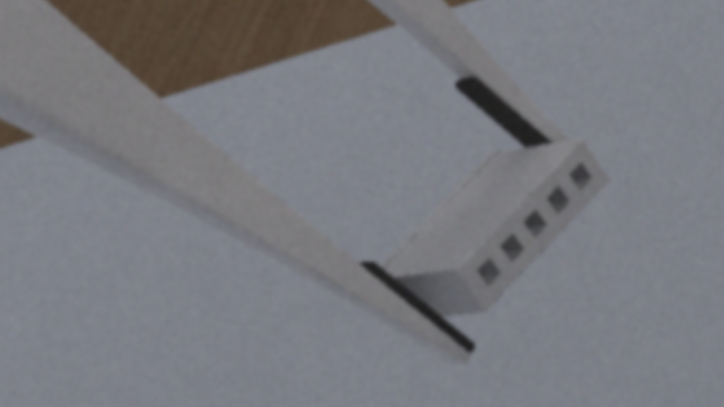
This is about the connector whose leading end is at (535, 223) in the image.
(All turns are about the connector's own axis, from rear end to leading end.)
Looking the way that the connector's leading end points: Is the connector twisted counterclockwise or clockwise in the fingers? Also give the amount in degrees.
16 deg counterclockwise

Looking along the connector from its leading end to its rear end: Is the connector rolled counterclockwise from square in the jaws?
no

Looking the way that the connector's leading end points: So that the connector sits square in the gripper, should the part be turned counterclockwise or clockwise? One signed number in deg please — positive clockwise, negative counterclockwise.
16

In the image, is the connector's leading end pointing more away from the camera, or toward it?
toward

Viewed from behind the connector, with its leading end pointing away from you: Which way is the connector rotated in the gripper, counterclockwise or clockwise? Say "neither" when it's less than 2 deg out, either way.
counterclockwise
